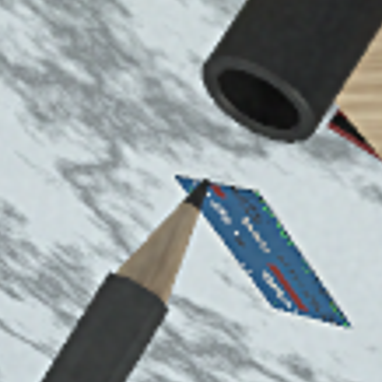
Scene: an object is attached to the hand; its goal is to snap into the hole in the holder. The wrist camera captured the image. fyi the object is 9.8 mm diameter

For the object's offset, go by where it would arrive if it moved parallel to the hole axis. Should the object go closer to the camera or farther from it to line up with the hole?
Farther

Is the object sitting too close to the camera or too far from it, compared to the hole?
Too close

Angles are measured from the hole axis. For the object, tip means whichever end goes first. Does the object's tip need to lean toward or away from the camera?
It needs to lean away from the camera.
